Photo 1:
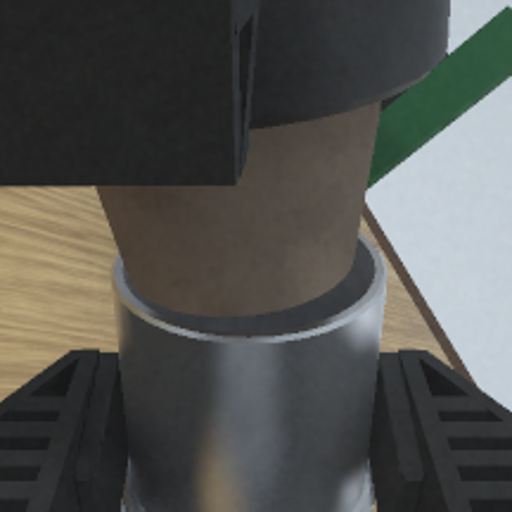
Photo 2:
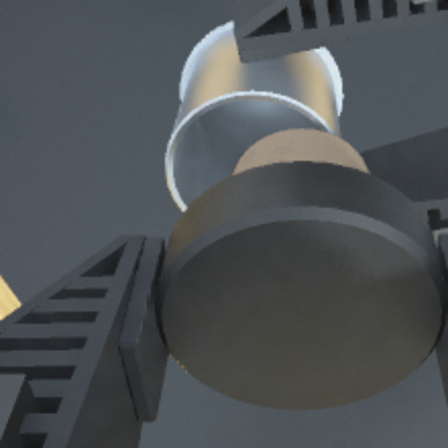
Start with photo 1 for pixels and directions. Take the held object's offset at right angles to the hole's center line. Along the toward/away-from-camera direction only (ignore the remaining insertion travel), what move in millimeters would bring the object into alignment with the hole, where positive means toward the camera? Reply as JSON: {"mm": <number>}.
{"mm": -7.3}
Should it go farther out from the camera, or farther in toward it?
Farther out from the camera, 7.3 mm.
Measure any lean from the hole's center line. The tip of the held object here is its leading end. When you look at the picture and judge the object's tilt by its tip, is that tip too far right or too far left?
The tip is too far right.
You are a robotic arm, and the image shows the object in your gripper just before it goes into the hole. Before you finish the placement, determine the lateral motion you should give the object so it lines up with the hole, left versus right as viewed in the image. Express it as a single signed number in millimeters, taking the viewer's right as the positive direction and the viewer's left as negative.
+0.8 mm
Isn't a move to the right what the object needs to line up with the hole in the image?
Yes
